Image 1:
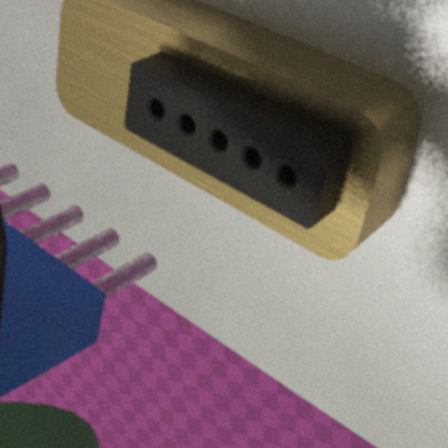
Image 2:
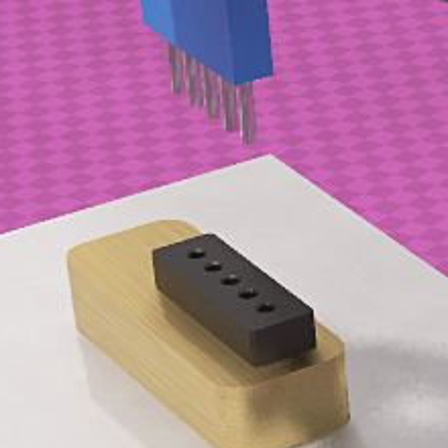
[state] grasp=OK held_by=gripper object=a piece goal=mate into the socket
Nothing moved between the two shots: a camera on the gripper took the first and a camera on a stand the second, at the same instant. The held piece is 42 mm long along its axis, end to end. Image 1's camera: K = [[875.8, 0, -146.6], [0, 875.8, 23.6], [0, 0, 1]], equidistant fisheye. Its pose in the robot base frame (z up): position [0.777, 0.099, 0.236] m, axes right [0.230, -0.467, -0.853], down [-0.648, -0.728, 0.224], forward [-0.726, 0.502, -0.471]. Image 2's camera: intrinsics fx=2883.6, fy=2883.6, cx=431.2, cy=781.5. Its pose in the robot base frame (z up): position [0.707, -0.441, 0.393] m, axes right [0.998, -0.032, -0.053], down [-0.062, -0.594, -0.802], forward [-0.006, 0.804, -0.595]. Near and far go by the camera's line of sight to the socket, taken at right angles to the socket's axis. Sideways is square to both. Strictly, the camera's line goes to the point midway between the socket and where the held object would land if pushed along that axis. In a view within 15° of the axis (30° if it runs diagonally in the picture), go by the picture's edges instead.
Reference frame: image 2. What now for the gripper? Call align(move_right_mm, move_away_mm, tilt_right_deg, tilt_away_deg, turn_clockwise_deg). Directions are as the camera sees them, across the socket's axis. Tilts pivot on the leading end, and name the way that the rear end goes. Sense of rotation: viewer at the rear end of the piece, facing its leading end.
align(-0.1, 0.1, 0, 0, 0)
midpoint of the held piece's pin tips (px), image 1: (77, 213)
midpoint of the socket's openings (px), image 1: (218, 141)
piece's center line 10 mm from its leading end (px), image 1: (31, 236)
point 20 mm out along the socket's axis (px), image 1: (149, 177)
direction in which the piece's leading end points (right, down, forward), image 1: [0.85, -0.23, 0.47]
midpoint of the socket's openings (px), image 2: (230, 280)
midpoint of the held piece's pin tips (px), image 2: (213, 116)
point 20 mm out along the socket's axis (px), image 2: (221, 195)
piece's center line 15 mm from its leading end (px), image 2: (206, 48)
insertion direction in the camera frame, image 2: [0.05, 0.80, 0.59]
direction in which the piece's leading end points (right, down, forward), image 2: [0.05, 0.80, 0.60]
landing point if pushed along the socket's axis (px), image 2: (231, 280)
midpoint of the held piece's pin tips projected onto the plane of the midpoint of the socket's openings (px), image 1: (218, 141)
